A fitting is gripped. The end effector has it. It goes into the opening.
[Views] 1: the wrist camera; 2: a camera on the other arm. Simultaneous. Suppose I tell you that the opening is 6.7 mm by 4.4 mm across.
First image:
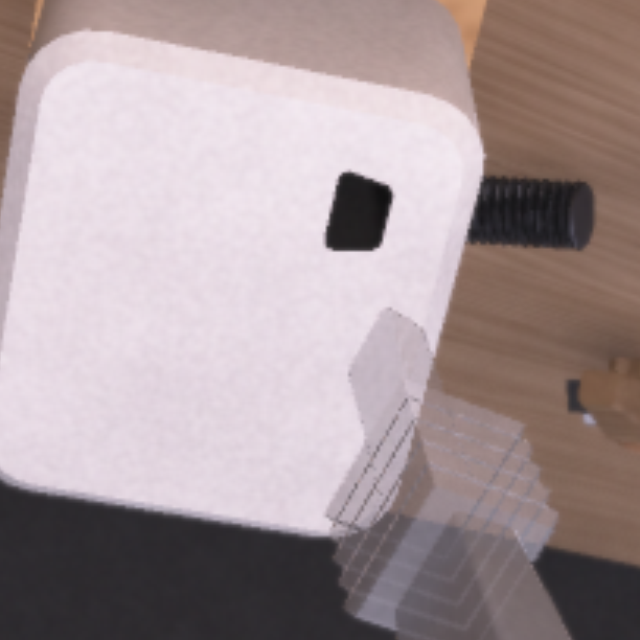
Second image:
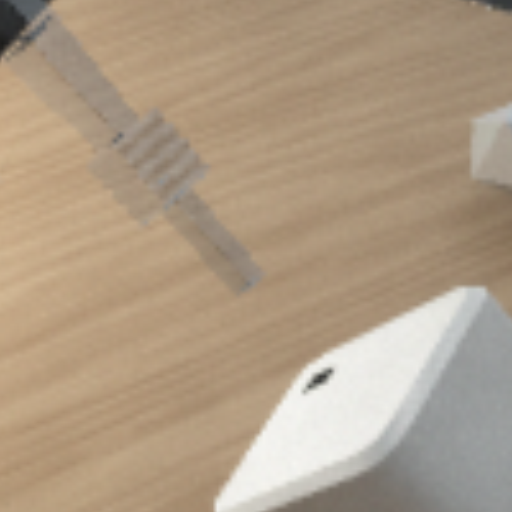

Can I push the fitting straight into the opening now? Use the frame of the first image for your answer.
Not yet. Swing the fitting's rear end 6° left, pivoting on its tip. Roll it 15° counterclockwise, as seen from its rear end. Shift the fitting 1 mm left and 2 mm toward the camera. Then push it straight in.

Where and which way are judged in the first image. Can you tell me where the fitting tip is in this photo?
[387, 346]

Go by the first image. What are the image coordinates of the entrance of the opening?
[359, 214]

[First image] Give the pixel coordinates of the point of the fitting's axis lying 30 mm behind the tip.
[463, 602]

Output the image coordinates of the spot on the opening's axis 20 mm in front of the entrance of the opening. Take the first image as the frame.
[367, 342]

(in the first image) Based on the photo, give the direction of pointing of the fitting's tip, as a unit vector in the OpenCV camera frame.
[-0.17, -0.51, 0.85]

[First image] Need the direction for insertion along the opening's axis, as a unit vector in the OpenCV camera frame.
[-0.06, -0.49, 0.87]

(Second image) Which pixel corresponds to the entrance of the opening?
[319, 379]

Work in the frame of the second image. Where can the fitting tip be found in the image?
[250, 283]

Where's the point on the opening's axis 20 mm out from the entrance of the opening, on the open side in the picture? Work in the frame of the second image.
[219, 280]

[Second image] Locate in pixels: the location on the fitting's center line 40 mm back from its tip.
[55, 67]

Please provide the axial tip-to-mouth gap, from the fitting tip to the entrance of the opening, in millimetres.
17 mm

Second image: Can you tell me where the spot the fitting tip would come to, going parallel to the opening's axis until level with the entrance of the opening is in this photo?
[333, 365]

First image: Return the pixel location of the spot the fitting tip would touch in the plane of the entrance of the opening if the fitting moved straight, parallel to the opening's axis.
[379, 241]

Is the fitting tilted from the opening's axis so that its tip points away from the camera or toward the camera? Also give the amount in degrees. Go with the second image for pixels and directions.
toward, 4°

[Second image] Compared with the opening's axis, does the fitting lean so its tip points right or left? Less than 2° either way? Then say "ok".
left

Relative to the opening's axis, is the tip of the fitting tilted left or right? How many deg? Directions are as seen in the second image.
left, 5°
